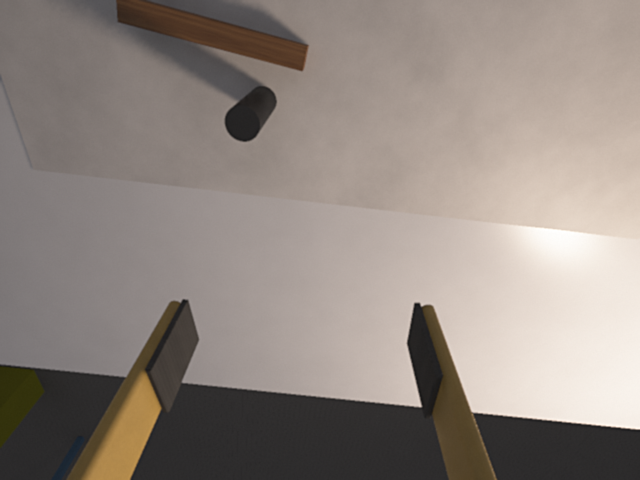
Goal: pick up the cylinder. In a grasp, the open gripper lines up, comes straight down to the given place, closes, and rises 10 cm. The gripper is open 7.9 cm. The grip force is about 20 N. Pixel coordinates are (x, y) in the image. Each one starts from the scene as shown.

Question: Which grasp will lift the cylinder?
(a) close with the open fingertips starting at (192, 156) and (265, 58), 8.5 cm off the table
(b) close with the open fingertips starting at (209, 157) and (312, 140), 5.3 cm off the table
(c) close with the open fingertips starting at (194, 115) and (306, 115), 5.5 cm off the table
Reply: (c)

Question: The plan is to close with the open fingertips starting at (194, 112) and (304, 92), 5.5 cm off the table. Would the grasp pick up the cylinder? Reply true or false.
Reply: true

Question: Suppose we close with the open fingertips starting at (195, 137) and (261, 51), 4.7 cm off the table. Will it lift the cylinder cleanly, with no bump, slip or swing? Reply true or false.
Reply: false

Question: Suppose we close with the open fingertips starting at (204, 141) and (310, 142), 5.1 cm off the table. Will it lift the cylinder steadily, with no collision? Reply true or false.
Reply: false

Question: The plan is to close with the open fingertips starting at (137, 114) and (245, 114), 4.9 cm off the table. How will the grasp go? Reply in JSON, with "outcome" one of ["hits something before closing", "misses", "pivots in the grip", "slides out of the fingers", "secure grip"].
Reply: {"outcome": "hits something before closing"}

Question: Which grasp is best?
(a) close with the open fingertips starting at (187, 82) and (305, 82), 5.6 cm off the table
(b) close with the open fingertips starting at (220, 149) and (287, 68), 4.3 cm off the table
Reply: (b)

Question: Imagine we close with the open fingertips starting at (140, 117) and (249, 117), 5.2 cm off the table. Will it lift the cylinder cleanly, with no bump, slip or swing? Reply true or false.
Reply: false

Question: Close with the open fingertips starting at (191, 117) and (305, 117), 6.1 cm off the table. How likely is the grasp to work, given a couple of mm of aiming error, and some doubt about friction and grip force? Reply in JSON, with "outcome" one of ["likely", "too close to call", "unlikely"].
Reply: {"outcome": "likely"}
